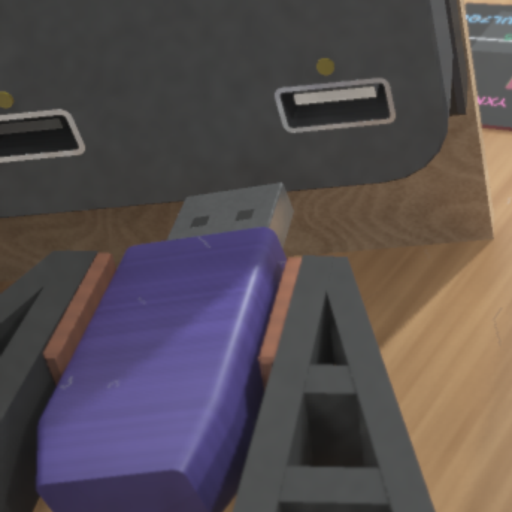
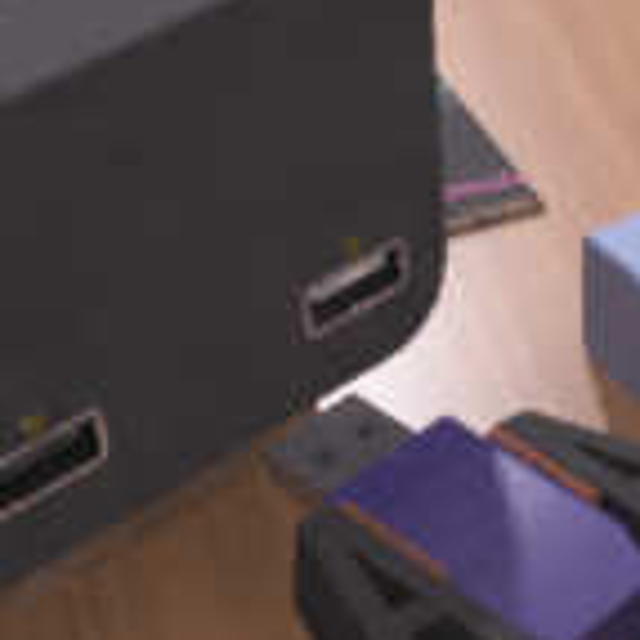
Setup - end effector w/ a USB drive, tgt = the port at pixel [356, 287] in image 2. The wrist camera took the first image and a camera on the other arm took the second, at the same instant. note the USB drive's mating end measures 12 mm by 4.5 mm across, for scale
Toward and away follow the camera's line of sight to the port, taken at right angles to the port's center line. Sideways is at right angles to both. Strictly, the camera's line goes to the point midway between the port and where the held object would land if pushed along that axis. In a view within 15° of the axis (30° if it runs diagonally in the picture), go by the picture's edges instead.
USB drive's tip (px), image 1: (240, 203)
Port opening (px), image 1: (335, 105)
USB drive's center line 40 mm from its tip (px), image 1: (132, 491)
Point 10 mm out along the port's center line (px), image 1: (322, 152)
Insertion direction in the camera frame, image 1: [0.01, -0.58, 0.81]
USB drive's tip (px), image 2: (310, 434)
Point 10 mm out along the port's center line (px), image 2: (423, 328)
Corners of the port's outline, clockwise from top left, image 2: (307, 294), (400, 241), (402, 281), (311, 333)
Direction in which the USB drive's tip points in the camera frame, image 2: [-0.72, -0.47, 0.52]
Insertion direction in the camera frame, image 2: [-0.72, -0.47, 0.52]
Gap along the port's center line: 0.0061 m
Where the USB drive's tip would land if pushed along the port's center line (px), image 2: (270, 407)
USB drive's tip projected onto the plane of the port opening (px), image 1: (251, 174)
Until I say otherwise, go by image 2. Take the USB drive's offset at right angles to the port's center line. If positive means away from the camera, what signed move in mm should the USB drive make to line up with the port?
+1.0 mm
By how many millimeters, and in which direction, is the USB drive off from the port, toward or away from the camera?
1.0 mm toward the camera
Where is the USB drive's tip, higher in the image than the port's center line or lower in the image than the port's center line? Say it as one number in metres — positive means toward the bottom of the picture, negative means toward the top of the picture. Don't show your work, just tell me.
0.0150
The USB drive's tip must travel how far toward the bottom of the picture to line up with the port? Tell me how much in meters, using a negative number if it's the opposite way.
-0.0150
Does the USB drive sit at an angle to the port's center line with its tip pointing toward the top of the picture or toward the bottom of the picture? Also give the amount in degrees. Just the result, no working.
Up, 0.2°
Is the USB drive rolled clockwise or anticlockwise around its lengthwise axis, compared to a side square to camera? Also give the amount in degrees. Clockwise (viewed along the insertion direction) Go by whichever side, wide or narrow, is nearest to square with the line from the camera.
Clockwise, 31.7°
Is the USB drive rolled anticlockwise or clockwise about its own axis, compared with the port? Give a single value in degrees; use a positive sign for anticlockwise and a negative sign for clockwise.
3.9
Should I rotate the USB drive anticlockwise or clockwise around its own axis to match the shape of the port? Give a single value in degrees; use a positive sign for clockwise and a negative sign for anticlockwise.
3.9
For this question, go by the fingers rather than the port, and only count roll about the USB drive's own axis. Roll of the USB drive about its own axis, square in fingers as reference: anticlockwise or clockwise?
Anticlockwise
